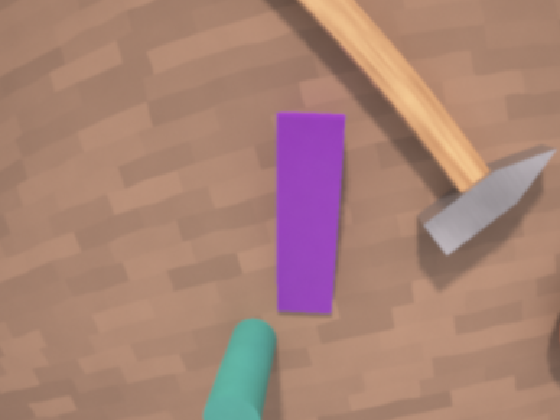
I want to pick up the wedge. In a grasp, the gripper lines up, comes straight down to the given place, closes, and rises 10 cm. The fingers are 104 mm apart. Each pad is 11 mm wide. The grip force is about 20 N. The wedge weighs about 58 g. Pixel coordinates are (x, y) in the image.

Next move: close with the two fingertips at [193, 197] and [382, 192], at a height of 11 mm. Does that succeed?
Yes.
